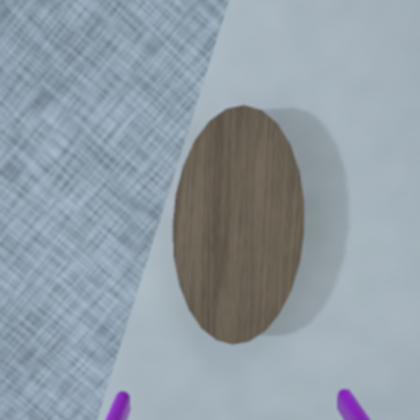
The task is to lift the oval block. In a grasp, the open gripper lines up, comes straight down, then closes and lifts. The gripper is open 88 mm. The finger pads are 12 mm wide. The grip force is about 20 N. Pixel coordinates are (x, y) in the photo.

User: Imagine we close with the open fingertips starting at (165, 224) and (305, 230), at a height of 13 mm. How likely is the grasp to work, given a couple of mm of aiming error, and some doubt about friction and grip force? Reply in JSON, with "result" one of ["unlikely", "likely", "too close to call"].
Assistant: {"result": "too close to call"}
